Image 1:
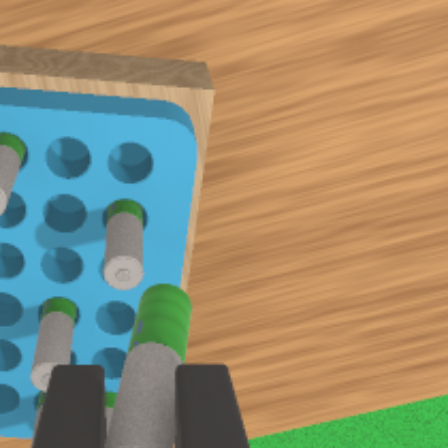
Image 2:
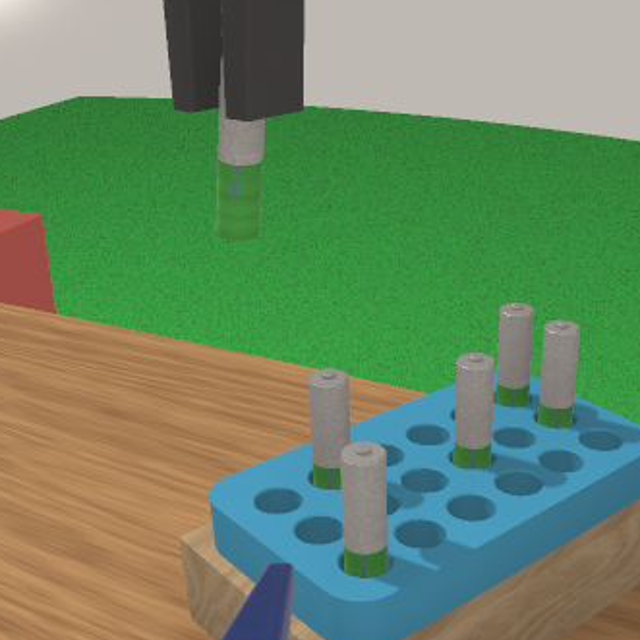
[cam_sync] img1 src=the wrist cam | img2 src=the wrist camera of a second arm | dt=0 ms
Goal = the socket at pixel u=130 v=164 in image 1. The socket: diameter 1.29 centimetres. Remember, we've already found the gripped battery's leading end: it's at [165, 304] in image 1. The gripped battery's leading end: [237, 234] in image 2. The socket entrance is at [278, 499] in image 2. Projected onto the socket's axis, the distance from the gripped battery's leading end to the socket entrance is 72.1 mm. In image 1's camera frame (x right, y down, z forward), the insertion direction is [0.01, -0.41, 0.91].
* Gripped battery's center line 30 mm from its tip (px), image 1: [146, 408]
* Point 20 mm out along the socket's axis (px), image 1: [129, 194]
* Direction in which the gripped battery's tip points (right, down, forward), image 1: [0.15, -0.41, 0.90]
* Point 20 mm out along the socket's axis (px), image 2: [273, 434]
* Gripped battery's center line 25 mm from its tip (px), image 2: [241, 134]
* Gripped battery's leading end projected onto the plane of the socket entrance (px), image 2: [257, 490]
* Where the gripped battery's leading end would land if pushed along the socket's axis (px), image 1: [156, 160]
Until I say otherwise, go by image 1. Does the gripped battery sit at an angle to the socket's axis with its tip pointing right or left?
Right
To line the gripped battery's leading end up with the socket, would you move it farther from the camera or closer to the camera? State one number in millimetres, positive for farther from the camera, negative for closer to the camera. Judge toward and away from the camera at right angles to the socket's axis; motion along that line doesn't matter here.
+0.9
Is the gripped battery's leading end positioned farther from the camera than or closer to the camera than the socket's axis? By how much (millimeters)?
Closer, 0.9 mm
